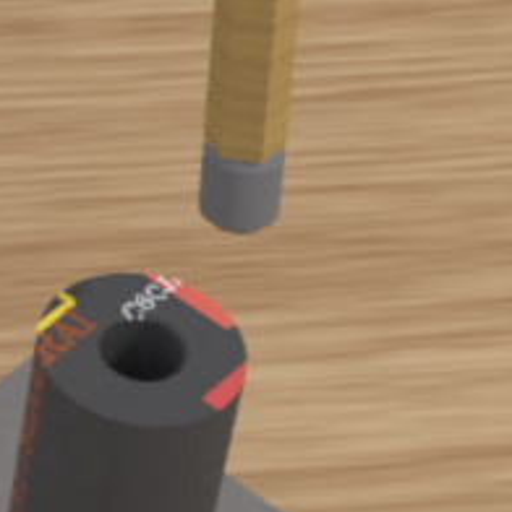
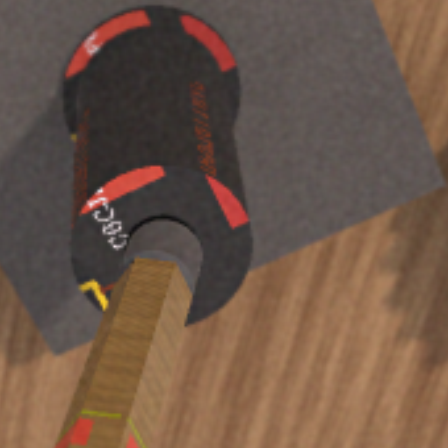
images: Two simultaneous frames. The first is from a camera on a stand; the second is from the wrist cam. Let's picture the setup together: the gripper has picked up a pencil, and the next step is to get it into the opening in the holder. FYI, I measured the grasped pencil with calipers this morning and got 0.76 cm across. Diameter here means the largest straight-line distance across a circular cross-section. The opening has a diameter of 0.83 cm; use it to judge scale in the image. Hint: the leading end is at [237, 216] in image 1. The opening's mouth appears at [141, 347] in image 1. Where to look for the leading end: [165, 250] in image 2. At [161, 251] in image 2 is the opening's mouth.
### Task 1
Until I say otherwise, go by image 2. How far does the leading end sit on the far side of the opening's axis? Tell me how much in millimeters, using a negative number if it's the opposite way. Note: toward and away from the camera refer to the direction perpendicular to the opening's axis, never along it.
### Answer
-7.8
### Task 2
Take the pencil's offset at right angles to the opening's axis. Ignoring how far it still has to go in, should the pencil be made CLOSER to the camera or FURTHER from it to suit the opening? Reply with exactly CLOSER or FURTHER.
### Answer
FURTHER
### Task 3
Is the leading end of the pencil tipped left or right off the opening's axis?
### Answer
Right
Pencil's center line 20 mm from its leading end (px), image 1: [253, 38]
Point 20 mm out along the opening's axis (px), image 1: [169, 201]
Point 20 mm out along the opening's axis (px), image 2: [166, 340]
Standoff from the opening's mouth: 15.5 mm
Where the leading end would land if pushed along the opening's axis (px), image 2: [161, 185]
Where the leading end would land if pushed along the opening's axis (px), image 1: [214, 329]
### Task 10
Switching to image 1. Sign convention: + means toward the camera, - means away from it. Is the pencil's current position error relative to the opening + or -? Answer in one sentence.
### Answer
The error is -.
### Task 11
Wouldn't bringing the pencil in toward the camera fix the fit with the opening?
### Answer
Yes
